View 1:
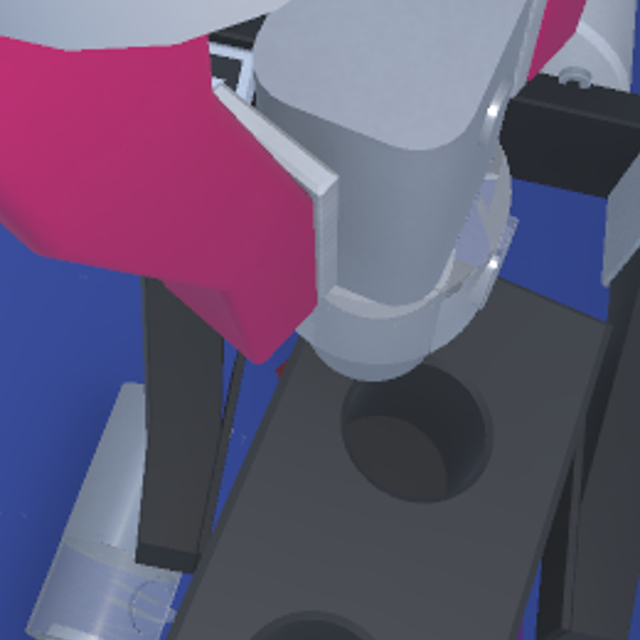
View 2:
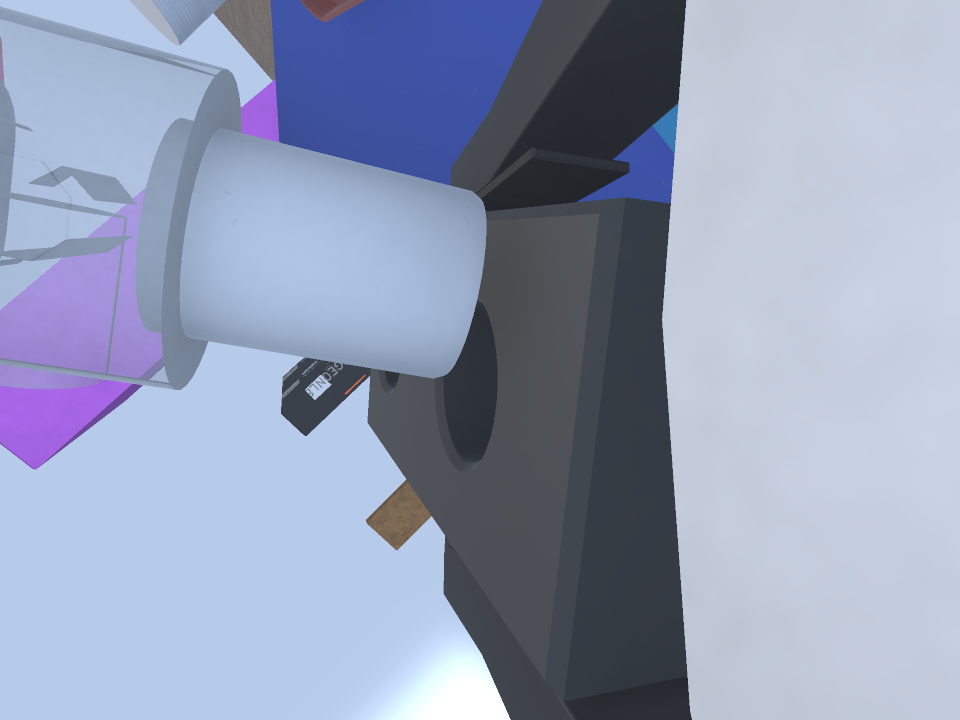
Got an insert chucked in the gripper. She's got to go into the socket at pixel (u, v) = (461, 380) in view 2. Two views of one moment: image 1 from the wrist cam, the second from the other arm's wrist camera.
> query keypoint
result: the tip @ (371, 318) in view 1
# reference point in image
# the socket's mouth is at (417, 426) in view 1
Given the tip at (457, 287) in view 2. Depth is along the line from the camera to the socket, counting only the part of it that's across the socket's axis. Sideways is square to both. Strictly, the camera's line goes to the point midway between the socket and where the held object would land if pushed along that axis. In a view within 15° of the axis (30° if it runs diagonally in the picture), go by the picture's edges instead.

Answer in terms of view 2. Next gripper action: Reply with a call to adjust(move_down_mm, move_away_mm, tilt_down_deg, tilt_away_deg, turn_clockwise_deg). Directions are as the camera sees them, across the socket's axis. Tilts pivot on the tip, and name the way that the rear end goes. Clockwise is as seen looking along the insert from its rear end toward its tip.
adjust(9.8, 11.0, 8, -7, 0)
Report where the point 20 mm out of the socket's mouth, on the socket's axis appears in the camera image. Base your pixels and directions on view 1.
(454, 370)
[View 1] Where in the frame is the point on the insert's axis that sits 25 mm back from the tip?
(378, 247)
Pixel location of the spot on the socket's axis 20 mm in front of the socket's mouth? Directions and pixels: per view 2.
(280, 379)
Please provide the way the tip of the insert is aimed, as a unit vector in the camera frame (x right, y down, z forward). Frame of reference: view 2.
[0.95, 0.17, 0.26]
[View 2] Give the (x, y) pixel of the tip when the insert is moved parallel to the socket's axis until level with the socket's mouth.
(503, 290)
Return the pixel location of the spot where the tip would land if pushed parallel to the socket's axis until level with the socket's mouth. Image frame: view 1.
(364, 332)
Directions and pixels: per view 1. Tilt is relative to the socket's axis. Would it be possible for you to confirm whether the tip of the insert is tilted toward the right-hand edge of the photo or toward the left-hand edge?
It is tilted toward the right-hand edge.
